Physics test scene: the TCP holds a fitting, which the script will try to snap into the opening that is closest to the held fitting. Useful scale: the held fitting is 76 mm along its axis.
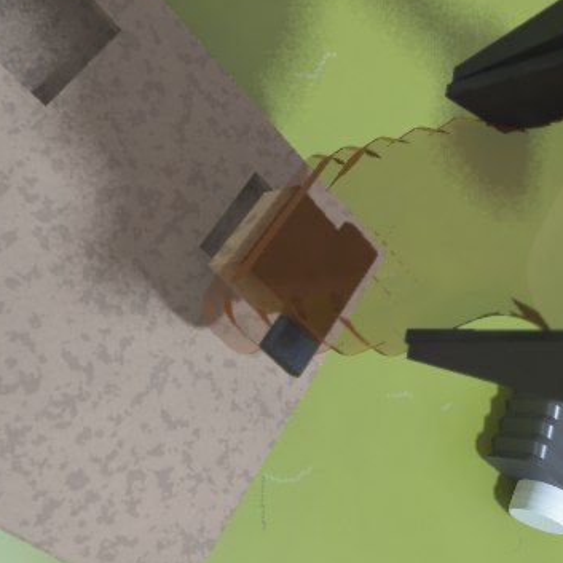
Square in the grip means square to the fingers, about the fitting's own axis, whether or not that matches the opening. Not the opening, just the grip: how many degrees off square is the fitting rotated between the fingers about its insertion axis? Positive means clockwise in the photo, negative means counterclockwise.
27°

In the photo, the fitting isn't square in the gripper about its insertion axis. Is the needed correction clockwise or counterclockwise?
Counterclockwise

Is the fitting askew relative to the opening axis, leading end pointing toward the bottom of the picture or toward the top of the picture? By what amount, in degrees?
0 degrees

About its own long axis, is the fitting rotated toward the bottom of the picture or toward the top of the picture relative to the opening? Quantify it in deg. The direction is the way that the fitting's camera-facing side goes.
Up, 2 degrees

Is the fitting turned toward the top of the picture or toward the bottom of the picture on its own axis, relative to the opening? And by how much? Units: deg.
Up, 2 degrees

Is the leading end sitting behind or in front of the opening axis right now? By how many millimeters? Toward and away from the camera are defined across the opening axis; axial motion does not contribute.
In front, 4.2 mm

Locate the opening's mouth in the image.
[255, 234]

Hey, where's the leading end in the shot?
[258, 253]

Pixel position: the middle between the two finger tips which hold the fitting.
[457, 225]

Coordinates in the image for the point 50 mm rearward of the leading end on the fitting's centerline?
[449, 227]

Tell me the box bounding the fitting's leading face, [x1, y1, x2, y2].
[207, 196, 304, 311]

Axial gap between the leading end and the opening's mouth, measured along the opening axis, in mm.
6.1 mm

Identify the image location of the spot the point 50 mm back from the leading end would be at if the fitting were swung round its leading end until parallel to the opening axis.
[449, 224]

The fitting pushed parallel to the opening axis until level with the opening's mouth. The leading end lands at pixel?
[241, 256]

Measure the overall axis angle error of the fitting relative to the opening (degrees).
1 degree
